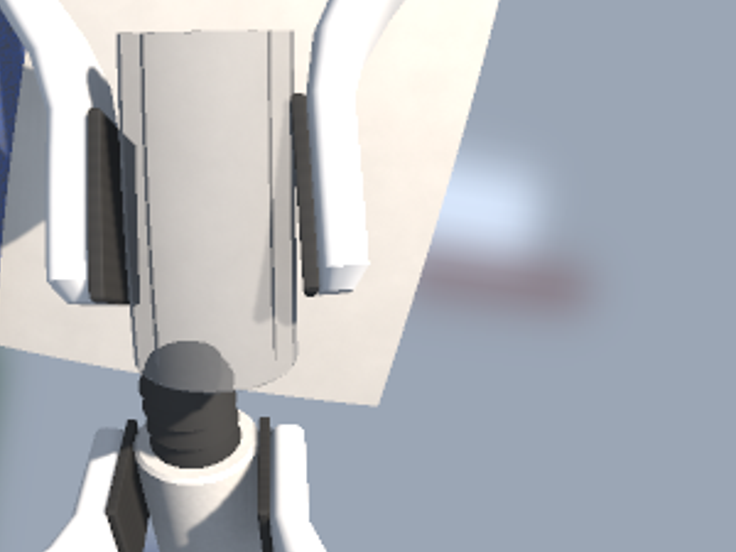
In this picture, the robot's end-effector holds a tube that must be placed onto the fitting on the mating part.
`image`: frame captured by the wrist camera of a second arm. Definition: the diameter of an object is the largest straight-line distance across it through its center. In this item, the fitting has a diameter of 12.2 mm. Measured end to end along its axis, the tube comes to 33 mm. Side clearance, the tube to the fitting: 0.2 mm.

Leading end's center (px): [215, 357]
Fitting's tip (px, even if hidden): [183, 362]
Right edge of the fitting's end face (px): [221, 357]
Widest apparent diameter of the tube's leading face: 162 px
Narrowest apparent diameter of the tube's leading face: 68 px
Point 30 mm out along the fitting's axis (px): [152, 130]
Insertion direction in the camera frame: [0.04, 0.95, 0.32]
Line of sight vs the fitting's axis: 54 degrees
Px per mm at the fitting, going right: 8.1
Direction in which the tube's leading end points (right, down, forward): [0.01, 0.99, 0.13]
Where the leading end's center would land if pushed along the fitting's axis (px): [223, 415]
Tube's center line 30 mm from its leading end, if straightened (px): [185, 77]
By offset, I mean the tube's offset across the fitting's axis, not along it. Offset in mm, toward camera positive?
11.2 mm
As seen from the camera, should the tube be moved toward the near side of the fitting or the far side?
far
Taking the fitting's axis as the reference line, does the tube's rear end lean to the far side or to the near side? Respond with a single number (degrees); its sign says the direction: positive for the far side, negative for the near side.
11
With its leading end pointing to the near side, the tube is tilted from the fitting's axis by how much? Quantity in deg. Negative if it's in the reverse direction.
11
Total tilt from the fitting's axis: 11 degrees
